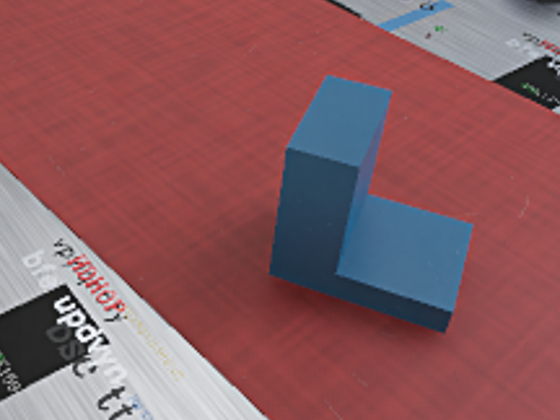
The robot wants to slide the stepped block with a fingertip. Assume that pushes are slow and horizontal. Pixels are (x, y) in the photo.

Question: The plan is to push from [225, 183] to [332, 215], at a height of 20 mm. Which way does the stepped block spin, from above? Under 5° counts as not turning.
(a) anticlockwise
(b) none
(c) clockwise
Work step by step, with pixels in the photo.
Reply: In the photo, it goes mostly right.
The center of mass is at [347, 203]. Projected to the push's height, it's at [344, 217].
The push's line passes through the center of mass.
Pushing right, through the center of mass, slides it with almost no turn.
Answer: b
